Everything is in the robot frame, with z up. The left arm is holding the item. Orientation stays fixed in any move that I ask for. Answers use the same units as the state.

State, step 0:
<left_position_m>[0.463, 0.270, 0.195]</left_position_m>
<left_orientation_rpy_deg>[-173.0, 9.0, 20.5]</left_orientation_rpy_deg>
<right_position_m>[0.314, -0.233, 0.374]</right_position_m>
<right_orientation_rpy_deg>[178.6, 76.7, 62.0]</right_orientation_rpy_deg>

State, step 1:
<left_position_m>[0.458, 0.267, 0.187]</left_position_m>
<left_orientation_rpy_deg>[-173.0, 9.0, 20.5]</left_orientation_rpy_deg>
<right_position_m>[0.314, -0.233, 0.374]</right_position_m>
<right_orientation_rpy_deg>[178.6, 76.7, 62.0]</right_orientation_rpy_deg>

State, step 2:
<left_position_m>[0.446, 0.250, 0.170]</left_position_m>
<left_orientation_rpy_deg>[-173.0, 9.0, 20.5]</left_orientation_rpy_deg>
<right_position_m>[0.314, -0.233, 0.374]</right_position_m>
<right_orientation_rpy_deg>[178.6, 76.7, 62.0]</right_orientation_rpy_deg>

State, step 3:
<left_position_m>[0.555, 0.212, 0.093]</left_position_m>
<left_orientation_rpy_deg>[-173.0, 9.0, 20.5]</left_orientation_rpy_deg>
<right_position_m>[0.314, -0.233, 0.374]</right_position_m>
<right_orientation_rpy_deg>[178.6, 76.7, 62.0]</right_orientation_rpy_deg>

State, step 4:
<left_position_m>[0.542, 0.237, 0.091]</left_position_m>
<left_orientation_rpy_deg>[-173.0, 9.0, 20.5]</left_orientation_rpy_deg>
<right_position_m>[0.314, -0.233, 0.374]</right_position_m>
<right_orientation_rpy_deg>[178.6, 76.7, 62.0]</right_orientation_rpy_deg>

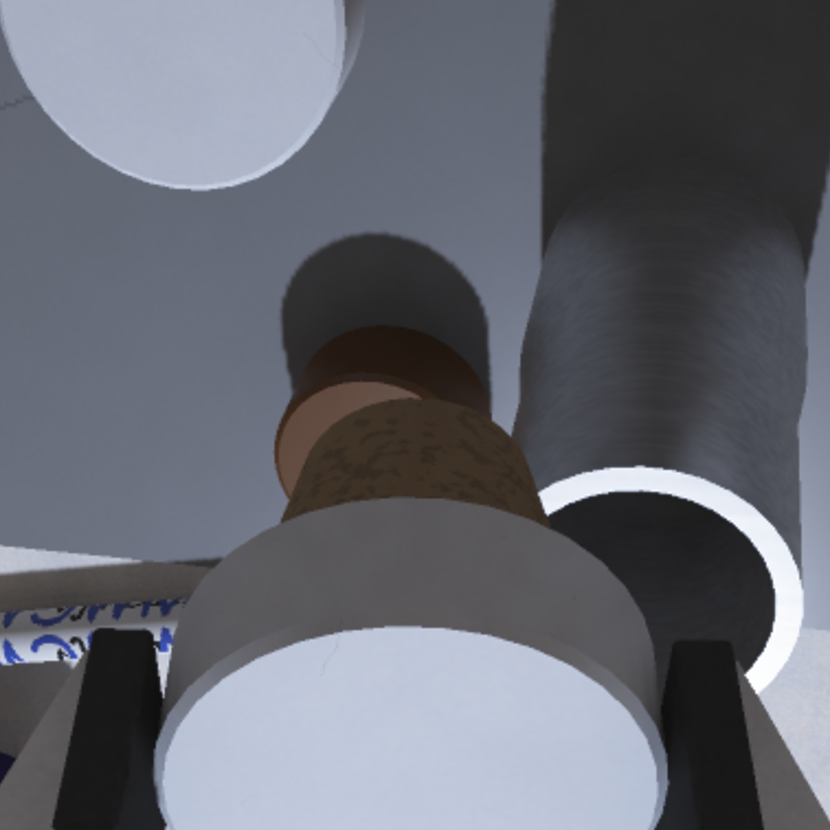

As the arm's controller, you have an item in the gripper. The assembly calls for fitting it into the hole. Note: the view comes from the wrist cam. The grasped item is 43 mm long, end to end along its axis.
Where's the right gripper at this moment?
[0.314, -0.233, 0.374]
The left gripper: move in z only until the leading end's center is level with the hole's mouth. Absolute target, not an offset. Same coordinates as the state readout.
[0.542, 0.237, 0.077]
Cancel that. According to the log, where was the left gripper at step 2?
[0.446, 0.250, 0.170]
